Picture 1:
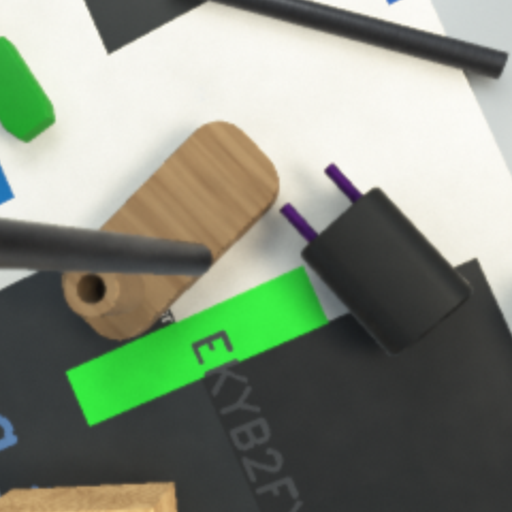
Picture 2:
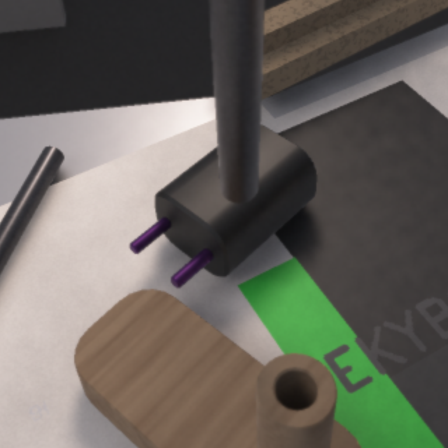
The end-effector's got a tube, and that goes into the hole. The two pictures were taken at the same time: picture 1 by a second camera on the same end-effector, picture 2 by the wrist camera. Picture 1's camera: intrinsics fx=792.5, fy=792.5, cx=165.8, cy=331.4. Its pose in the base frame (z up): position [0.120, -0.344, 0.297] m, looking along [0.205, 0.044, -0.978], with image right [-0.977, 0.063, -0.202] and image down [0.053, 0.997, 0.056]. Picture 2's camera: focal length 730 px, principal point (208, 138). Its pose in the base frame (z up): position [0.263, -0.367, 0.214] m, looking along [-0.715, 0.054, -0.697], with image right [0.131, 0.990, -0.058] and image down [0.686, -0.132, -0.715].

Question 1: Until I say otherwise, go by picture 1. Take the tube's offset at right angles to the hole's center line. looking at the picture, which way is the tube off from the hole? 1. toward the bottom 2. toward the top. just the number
2
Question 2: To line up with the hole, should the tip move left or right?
Left
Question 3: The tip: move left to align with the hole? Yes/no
Yes
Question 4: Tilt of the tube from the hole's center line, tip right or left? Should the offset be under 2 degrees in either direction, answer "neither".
Right
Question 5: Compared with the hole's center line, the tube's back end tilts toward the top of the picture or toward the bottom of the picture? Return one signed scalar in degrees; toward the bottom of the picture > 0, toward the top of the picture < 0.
0
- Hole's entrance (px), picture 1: (90, 289)
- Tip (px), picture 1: (197, 259)
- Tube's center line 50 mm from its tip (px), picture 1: (101, 251)
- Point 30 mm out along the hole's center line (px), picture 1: (57, 289)
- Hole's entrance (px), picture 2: (296, 389)
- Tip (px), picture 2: (239, 186)
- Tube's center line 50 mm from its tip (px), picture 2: (237, 43)
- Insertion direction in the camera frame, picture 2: [0.06, 0.72, 0.70]
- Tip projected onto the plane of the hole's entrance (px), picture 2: (242, 253)
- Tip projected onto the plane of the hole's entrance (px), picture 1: (211, 262)
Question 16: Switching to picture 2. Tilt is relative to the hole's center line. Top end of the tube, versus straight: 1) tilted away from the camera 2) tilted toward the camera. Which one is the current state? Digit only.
2
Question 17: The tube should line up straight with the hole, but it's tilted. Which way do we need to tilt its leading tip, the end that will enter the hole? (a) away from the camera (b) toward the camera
b
